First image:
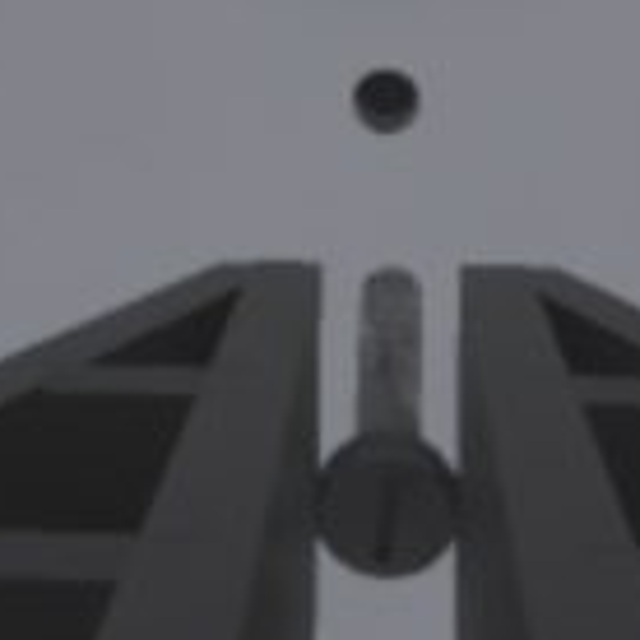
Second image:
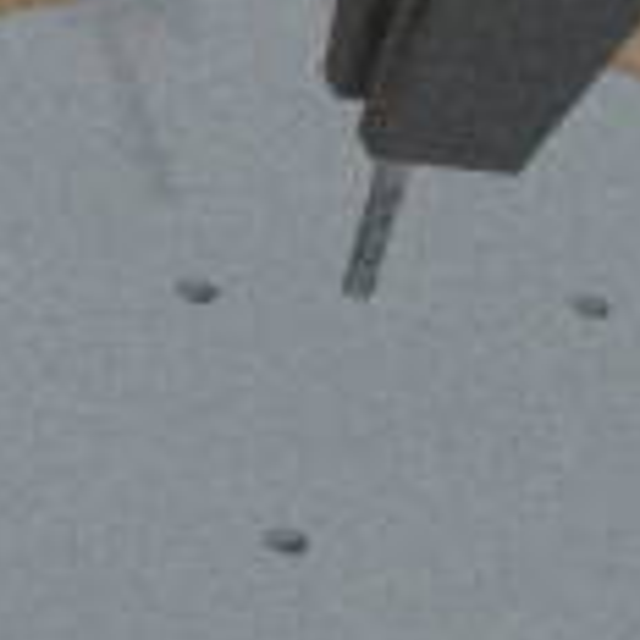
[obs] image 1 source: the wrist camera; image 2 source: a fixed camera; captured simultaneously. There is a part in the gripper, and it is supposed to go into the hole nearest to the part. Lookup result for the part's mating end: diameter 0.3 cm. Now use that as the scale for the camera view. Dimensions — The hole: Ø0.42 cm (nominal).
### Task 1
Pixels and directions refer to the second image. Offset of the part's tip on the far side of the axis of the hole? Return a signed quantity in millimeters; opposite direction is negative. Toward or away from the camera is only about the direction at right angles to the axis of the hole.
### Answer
-1
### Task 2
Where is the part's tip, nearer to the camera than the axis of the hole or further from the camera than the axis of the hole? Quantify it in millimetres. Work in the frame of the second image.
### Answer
nearer, 1 mm
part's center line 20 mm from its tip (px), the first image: (387, 482)
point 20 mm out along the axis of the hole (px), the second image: (335, 370)
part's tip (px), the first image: (391, 292)
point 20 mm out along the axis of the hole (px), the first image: (383, 218)
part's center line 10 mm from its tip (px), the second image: (383, 201)
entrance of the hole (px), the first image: (385, 101)
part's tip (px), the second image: (357, 291)
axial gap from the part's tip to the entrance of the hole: 29 mm
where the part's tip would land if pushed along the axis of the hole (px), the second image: (284, 543)
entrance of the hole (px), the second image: (286, 540)
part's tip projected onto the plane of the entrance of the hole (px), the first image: (393, 106)
